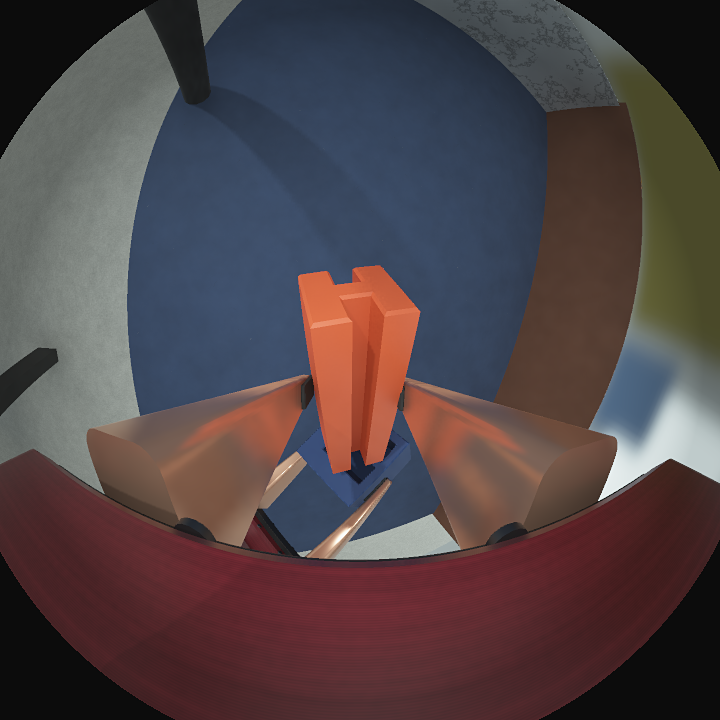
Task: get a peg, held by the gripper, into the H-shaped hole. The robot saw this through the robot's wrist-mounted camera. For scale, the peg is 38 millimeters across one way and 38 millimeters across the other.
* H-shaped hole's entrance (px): (358, 447)
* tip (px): (351, 446)
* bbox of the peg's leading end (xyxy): [324, 422, 378, 472]
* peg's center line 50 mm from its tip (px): (351, 411)
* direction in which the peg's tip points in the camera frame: [-0.02, 0.71, 0.70]
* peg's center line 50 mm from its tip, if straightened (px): (331, 427)
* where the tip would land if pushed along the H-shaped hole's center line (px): (353, 448)
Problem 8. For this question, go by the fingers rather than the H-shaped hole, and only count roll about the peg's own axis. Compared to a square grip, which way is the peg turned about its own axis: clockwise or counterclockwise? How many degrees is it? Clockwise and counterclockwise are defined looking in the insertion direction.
counterclockwise, 17°
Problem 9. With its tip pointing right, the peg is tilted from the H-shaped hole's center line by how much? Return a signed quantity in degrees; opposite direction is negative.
-13
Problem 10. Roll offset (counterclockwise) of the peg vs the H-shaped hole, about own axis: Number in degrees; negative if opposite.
-27
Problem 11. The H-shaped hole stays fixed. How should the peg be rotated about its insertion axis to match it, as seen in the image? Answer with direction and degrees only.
counterclockwise 27 degrees
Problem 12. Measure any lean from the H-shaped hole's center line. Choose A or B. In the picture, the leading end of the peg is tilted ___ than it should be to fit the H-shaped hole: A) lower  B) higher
A
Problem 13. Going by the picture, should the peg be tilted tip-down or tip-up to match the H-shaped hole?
tip-up
